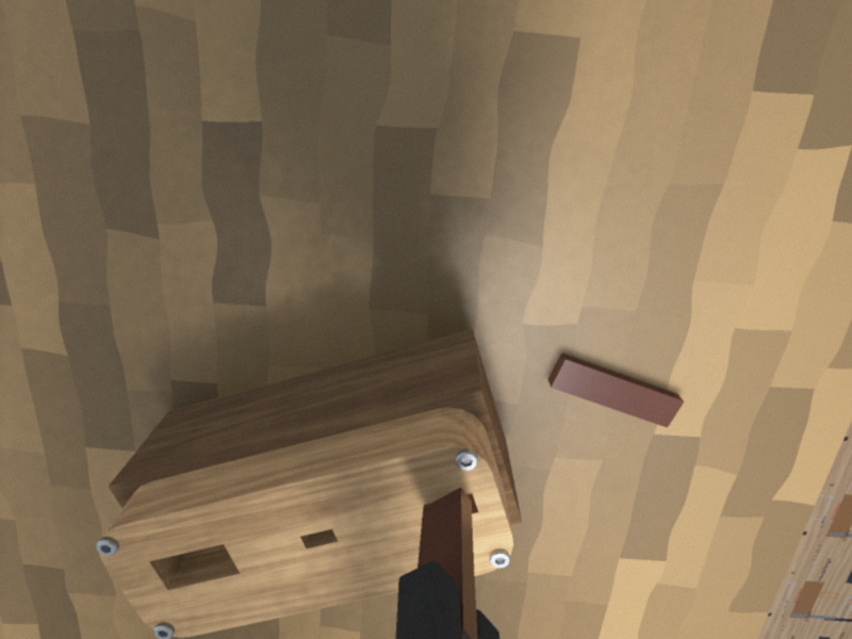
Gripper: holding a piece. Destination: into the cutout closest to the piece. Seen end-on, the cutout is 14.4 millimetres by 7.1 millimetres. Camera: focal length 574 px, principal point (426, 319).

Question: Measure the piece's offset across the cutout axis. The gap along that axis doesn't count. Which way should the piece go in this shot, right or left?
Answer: It should go right.
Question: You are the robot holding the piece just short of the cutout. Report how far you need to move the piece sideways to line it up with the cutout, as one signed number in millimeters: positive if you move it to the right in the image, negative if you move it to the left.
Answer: +1.1 mm
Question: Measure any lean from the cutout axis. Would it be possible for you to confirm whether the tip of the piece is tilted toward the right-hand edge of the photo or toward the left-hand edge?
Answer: It is tilted toward the right-hand edge.
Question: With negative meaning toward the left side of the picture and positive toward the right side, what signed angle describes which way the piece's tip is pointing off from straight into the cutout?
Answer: +2°
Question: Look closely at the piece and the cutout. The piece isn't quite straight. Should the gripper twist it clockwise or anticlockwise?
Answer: clockwise
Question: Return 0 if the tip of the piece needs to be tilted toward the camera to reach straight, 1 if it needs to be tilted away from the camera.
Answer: 0
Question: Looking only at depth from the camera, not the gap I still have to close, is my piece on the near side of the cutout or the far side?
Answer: It's on the near side.
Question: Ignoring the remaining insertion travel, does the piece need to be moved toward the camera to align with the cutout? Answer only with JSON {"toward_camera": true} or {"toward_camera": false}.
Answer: {"toward_camera": false}
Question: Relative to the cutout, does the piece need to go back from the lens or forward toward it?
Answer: Back from the lens, 2.7 mm.
